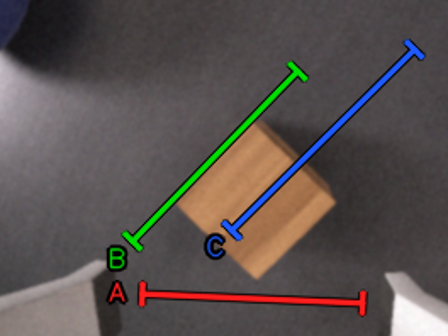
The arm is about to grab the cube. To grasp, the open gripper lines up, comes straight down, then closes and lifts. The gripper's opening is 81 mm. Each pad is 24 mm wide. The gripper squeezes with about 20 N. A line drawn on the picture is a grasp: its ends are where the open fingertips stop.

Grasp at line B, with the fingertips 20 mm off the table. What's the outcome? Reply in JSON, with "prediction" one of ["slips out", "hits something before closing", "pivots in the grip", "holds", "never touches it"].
{"prediction": "holds"}
